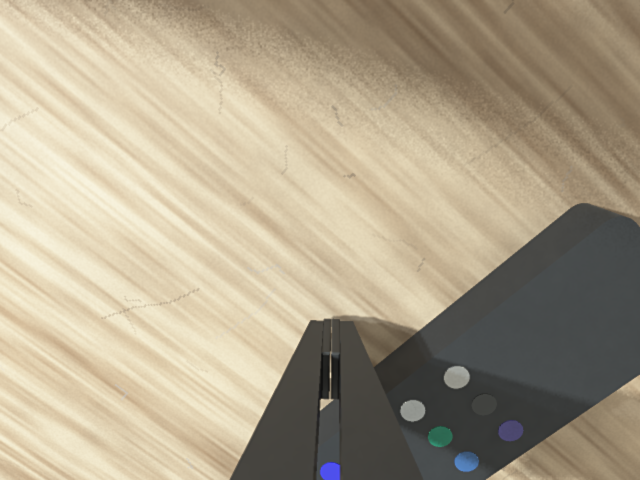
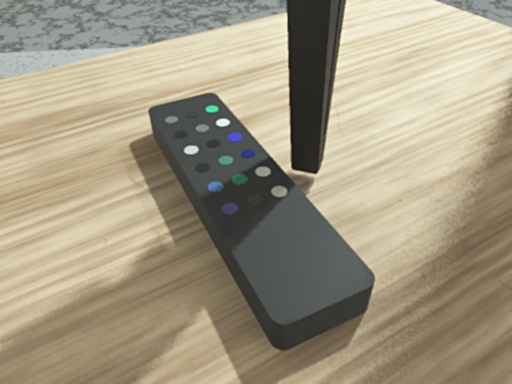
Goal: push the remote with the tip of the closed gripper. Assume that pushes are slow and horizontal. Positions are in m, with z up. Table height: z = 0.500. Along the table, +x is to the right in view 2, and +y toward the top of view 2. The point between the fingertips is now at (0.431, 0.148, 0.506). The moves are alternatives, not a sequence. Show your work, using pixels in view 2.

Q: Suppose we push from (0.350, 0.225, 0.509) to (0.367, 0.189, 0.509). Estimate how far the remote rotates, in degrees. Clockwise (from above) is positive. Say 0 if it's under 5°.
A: Center of mass: (236, 188)
Path: (171, 92) to (191, 121)
The line of the push goes through the center of mass.
That leaves almost no lever to turn it.
Answer: 0

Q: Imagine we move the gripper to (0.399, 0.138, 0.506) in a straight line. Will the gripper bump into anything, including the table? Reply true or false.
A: Path of the gripper's tip: (307, 166) to (243, 178)
Height above the table: 0.006 m to 0.006 m
After 0.009 m, a finger hits the remote at (273, 159).
Answer: true

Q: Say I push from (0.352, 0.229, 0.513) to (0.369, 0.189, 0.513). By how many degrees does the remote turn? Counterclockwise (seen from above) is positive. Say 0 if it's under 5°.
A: Center of mass: (236, 188)
Path: (173, 83) to (194, 114)
The line of the push goes through the center of mass.
That leaves almost no lever to turn it.
Answer: 0

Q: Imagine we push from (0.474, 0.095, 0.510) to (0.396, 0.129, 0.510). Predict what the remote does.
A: Center of mass: (236, 188)
Path: (422, 237) to (237, 185)
The line of the push goes through the center of mass.
The fingertip meets that side 50° from head-on, so it slides along it, and the force ends up left of the center of mass.
That turns it clockwise.
Answer: It slides, and turns clockwise by about 15° (seen from above).

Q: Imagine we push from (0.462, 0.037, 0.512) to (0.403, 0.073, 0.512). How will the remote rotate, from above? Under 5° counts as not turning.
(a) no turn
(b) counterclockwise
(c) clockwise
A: Center of mass: (236, 188)
Path: (436, 368) to (251, 277)
Looking along the push, its line passes 0.043 m left of the center of mass.
Pushing on the left turns it clockwise.
Answer: c

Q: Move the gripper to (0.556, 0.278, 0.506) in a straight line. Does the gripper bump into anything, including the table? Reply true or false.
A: Path of the gripper's tip: (307, 166) to (461, 55)
Height above the table: 0.006 m to 0.006 m
Nothing is in the way.
Answer: false
